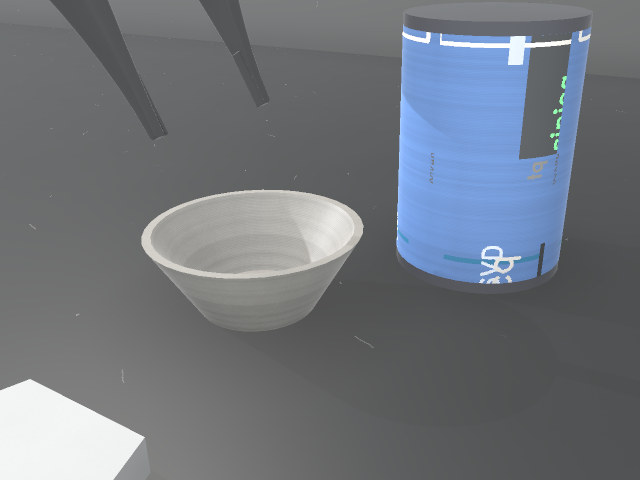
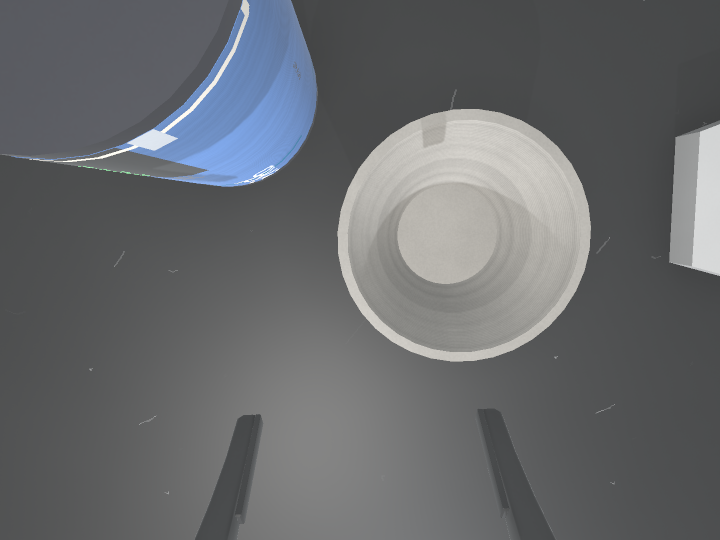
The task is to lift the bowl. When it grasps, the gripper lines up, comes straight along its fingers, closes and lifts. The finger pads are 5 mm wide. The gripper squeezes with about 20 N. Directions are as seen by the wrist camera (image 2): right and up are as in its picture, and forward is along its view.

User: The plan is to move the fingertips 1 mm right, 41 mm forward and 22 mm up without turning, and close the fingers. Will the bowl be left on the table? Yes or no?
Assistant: Yes

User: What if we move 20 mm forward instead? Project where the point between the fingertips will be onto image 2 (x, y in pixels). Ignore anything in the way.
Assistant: (367, 395)

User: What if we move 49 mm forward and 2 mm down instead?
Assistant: (366, 379)

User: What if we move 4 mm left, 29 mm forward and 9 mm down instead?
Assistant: (356, 414)

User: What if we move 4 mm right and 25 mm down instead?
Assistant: (383, 499)

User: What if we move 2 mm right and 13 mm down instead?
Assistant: (376, 459)

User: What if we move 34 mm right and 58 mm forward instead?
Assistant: (445, 369)
